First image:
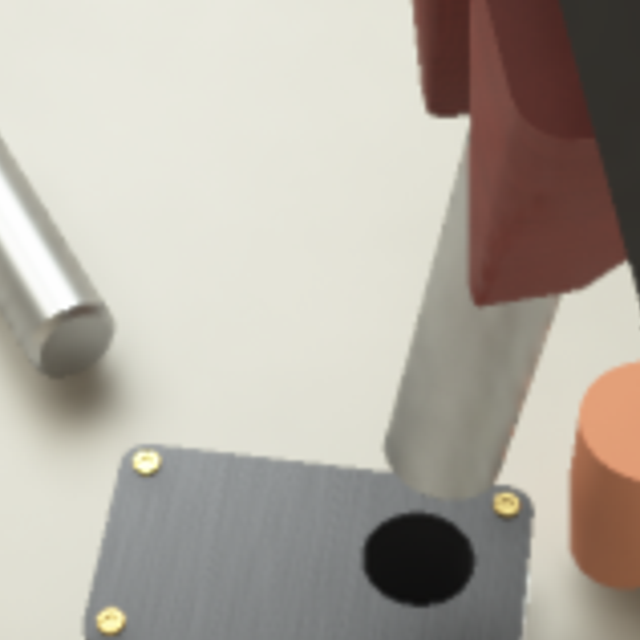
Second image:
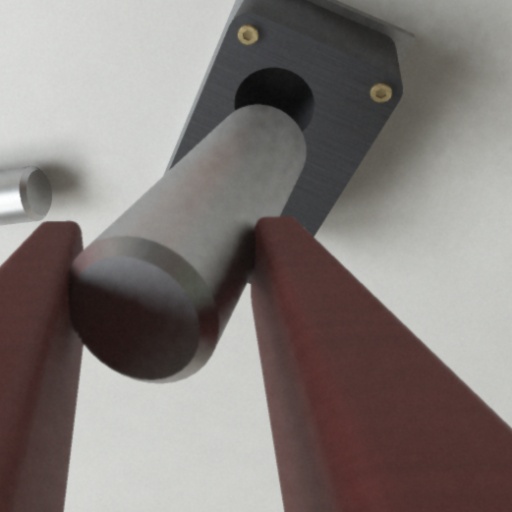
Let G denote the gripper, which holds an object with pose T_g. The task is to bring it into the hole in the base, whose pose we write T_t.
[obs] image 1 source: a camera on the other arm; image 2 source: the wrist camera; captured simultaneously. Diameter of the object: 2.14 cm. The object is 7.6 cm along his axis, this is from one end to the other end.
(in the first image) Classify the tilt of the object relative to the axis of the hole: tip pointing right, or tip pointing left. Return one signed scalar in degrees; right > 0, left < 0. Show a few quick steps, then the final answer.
Tip at (440, 463)
30 mm back along its center line: (480, 331)
If it were straight, that would be at (453, 348)
The difference has a component of 24.8 px right
At about 6.12 px/mm, that's 24.8 / 6.12 = 4.1 mm
Its tail end leans asin(4.1 / 30) = 8° that way, so its tip points left
=> -8
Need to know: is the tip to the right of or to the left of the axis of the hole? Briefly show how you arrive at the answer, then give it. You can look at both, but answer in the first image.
Tip at (440, 463), hole at (418, 558)
Gap along the axis ≈ 29.1 mm
Pushed straight in, it lands at (428, 557)
Its miss has a component of 10.1 px right
Scale that way ≈ 5.2 px/mm
Offset = 10.1 / 5.2 = 1.9 mm
=> Right
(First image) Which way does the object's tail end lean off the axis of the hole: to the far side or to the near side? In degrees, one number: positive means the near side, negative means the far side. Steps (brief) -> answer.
Tip at (440, 463)
30 mm back along its center line: (480, 331)
If it were straight, that would be at (453, 348)
The difference has a component of 21.8 px to the far side
At about 4.74 px/mm, that's 21.8 / 4.74 = 4.6 mm
Its tail end leans asin(4.6 / 30) = 9° that way, so its tip points to the near side
=> -9
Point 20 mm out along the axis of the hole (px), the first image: (425, 495)
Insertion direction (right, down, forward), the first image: [0.00, 0.46, 0.89]
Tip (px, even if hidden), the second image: (261, 147)
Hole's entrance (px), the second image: (273, 105)
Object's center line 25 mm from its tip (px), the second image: (234, 183)
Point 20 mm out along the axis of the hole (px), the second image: (265, 138)
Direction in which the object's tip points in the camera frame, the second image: [0.33, -0.32, 0.89]
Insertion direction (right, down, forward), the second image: [0.24, -0.50, 0.83]
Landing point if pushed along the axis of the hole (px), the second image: (274, 98)
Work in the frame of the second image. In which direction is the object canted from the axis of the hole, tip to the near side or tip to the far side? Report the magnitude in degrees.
9 deg to the far side
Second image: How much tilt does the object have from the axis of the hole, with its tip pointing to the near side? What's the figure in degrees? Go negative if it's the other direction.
-9
